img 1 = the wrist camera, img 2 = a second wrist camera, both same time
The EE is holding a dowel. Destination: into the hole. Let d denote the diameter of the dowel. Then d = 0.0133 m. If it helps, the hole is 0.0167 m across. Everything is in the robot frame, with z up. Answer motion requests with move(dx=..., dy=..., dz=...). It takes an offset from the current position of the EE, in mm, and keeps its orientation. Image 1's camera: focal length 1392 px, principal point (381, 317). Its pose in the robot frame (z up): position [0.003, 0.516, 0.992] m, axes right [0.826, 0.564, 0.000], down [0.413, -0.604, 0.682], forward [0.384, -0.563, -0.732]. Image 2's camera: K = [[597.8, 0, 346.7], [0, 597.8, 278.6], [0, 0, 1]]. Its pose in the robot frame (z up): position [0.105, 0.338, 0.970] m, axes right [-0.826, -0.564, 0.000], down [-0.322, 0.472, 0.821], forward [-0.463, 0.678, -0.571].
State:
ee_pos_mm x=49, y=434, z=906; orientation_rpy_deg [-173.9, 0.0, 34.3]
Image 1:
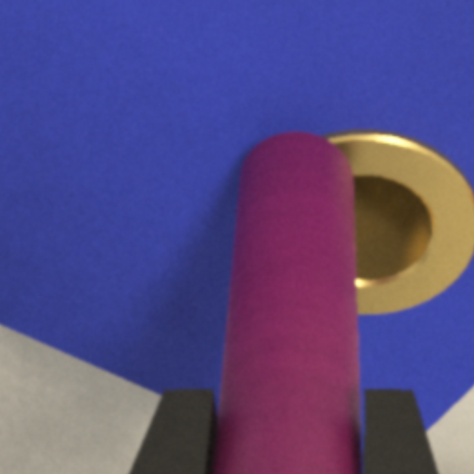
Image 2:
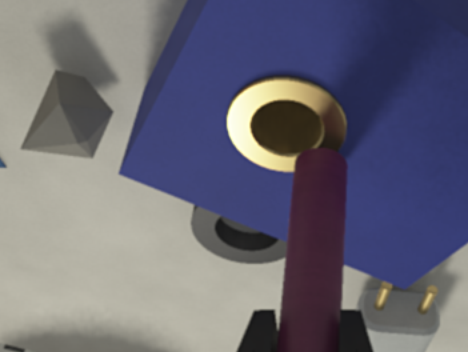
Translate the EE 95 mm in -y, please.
move(dx=0, dy=-95, dz=0)
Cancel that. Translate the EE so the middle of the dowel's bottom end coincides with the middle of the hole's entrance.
move(dx=12, dy=-3, dz=-2)
